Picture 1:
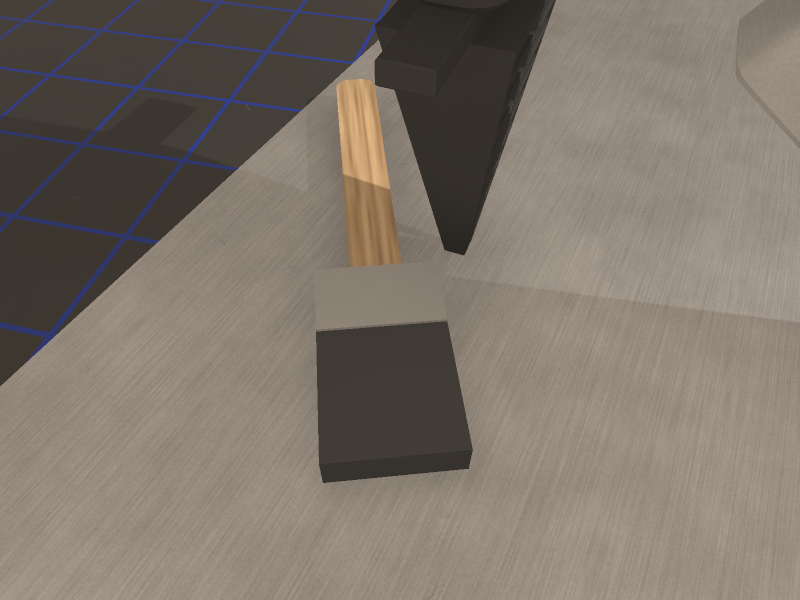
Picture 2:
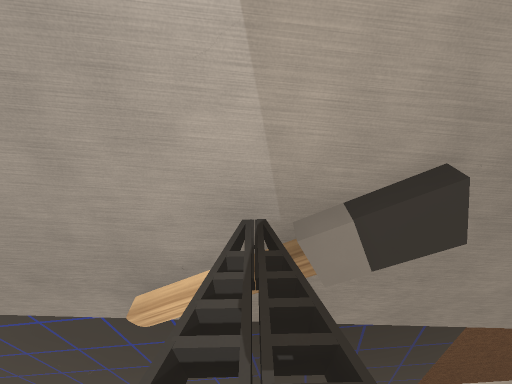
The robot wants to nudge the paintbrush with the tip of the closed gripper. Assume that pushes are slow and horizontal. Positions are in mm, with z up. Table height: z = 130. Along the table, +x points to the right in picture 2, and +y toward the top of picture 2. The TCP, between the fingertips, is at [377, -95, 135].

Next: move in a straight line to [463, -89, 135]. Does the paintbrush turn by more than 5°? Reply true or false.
true

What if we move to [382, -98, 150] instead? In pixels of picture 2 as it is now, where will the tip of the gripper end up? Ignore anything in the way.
[267, 253]

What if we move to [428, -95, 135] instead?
[359, 224]

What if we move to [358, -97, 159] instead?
[207, 273]

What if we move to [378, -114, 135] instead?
[256, 251]
